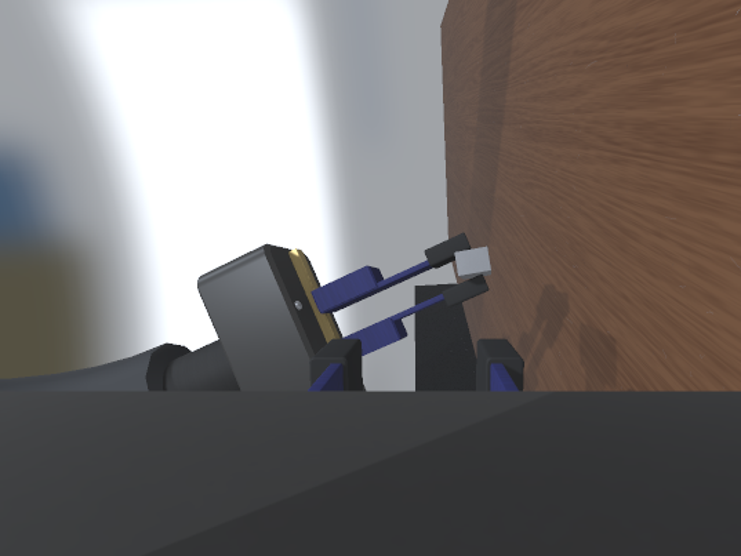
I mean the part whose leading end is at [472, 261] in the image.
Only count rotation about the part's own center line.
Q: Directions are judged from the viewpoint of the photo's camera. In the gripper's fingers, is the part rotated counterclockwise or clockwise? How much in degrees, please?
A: Clockwise, 14.1°
